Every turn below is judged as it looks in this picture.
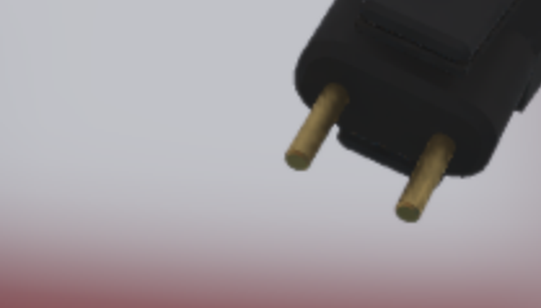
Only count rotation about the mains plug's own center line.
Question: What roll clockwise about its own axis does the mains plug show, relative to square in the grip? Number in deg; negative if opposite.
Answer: 7
